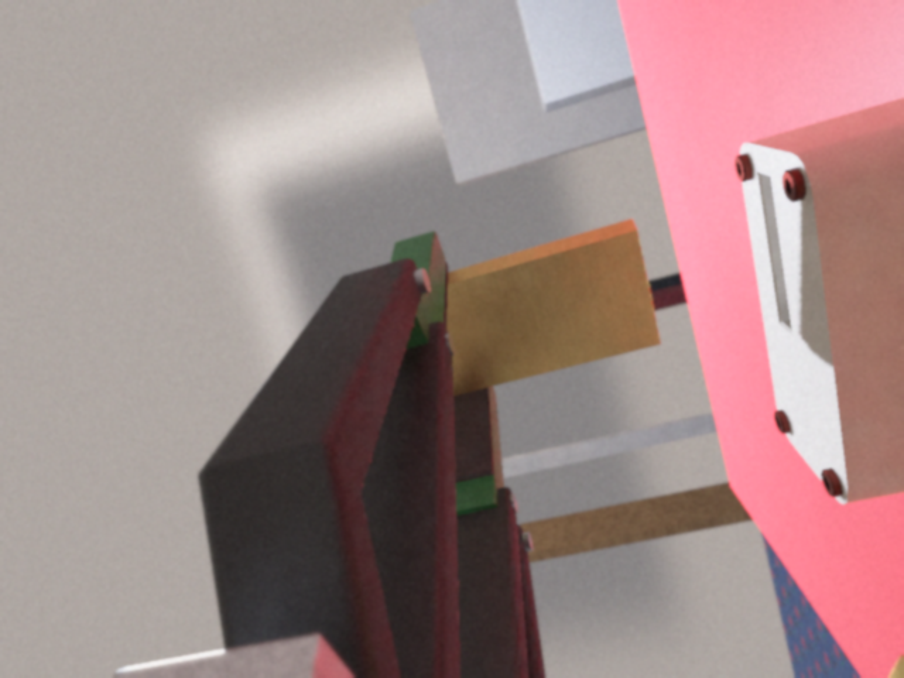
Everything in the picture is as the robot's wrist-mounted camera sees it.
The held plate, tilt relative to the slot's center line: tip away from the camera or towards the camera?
Towards
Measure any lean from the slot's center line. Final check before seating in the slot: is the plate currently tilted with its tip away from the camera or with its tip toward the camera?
It is tilted with its tip 2° toward the camera.
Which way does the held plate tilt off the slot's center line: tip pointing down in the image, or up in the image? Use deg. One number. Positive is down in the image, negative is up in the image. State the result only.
-1
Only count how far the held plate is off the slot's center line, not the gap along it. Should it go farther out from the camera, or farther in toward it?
Farther in toward the camera, 15.4 mm.
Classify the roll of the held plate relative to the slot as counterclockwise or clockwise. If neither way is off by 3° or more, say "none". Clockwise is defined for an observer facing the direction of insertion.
Clockwise
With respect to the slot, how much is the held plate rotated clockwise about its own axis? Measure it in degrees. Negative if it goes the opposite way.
+15
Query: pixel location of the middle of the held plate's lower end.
[647, 284]
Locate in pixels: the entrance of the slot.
[775, 254]
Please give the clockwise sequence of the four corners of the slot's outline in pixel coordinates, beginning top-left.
[758, 174], [770, 178], [791, 332], [779, 322]
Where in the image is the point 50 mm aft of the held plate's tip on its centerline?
[459, 334]
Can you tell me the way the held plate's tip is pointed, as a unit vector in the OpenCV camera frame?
[0.94, -0.26, -0.21]
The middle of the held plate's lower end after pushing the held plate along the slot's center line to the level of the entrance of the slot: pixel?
[753, 256]
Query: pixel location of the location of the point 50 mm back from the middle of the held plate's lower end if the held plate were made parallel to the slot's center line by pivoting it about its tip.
[457, 333]
